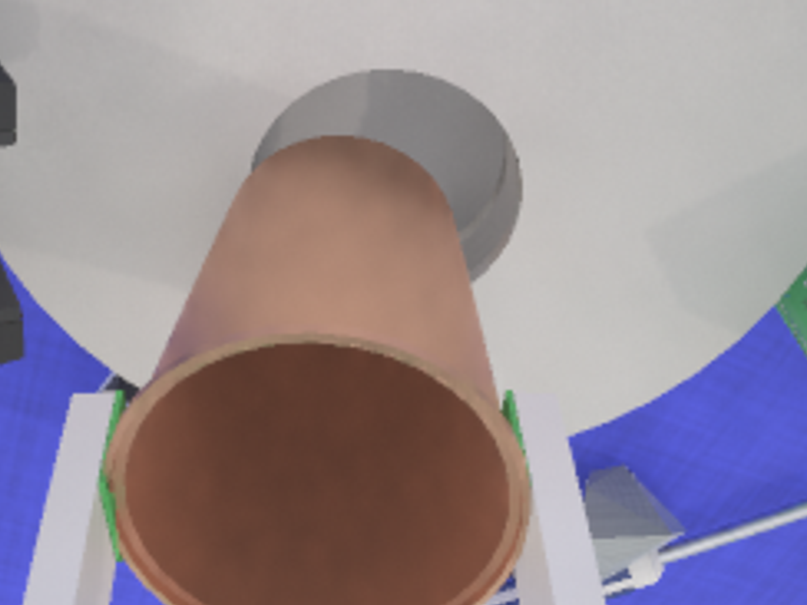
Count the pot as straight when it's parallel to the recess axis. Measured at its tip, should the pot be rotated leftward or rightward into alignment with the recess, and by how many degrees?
Leftward, 3°
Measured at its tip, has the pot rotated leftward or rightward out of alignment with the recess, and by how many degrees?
Rightward, 3°
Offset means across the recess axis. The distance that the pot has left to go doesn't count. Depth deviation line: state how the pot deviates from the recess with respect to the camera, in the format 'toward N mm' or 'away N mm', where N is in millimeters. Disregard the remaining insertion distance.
away 6.9 mm
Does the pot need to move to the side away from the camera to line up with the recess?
No
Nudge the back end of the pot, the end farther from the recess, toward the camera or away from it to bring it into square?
Away from it
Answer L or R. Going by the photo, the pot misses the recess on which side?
L
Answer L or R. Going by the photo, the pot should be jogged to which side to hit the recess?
R
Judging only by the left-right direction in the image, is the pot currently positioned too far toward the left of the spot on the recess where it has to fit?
Yes
